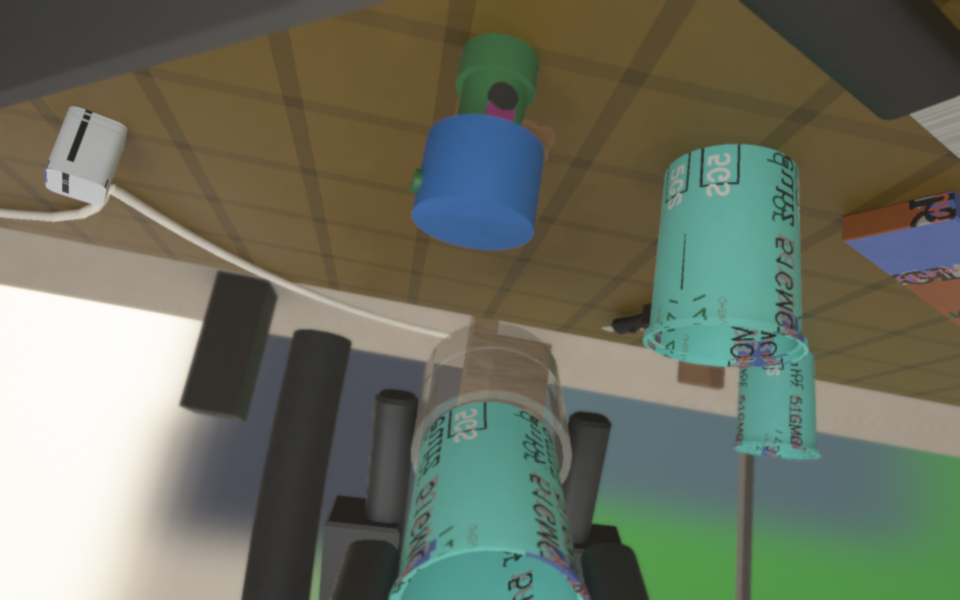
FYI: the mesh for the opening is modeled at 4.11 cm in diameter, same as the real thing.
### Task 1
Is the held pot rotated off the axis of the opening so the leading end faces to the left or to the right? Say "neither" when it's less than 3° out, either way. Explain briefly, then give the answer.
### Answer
Leading end at x=487, y=458
30 mm back along its center line: x=488, y=538
If it were straight, that would be at x=486, y=538
The difference has a component of 2.0 px to the right
At about 4.11 px/mm, that's 2.0 / 4.11 = 0.5 mm
Its back end leans asin(0.5 / 30) = 1° that way, so its leading end points to the left
Final answer: neither
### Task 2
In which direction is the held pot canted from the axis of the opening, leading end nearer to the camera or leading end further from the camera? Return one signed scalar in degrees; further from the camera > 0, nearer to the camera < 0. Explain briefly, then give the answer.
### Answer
If it were straight, the held pot would be seen about 39° from end-on
It's seen about 39° from end-on
Its back end leans 39 - 39 = 0°
Final answer: 0
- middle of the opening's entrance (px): x=491, y=458
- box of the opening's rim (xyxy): [419, 398, 563, 513]
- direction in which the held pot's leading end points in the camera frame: [0.00, -0.43, 0.90]
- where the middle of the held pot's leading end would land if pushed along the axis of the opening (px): x=487, y=457
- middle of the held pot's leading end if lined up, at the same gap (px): x=491, y=459
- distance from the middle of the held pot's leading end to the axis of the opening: 1.1 mm
